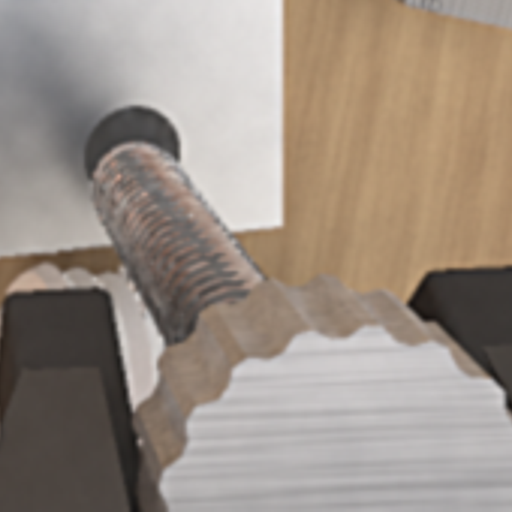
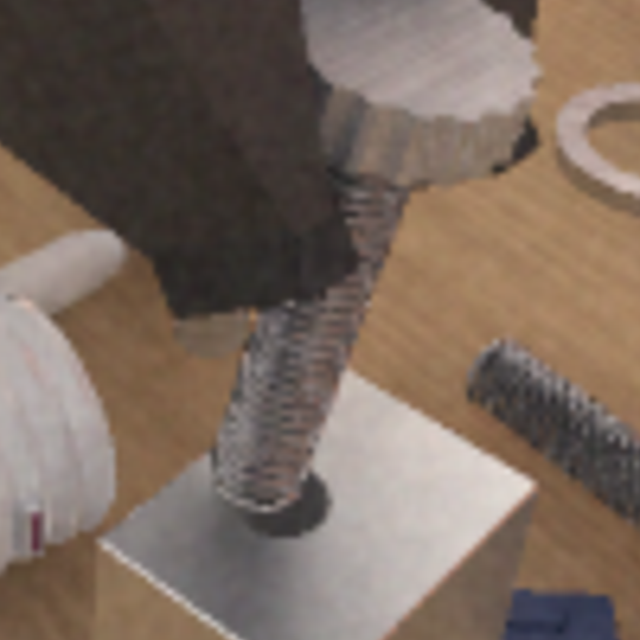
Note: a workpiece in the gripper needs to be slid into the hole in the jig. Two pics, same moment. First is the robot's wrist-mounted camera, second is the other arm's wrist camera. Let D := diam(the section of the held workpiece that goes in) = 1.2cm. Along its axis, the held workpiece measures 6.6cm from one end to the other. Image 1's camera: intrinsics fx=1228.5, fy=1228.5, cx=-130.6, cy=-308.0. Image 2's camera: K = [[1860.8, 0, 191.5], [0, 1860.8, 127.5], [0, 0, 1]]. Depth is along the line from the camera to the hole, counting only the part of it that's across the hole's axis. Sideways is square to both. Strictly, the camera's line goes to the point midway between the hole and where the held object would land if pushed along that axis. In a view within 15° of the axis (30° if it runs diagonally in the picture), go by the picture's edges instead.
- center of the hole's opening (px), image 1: [132, 154]
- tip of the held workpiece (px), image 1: [137, 188]
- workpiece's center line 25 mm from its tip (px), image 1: [194, 277]
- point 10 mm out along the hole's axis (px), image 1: [163, 193]
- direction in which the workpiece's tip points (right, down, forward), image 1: [-0.02, 0.03, 1.00]
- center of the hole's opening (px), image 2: [279, 498]
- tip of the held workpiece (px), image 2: [254, 476]
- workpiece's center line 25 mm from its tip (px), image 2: [306, 326]
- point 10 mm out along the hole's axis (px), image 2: [286, 440]
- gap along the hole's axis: 1.1 mm
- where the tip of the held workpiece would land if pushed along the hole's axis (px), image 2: [254, 482]
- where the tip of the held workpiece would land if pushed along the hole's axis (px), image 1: [134, 184]

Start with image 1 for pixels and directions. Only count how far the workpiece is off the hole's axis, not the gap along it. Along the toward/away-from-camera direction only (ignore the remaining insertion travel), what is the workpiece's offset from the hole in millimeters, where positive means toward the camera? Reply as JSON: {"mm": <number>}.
{"mm": -3.2}

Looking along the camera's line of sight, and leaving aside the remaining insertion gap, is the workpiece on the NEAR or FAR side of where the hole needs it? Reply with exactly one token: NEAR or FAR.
FAR

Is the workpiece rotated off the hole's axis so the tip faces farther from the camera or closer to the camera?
farther

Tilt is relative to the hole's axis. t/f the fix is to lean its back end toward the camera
false

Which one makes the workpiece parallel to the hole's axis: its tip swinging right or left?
left

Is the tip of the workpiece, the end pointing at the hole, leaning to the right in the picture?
Yes
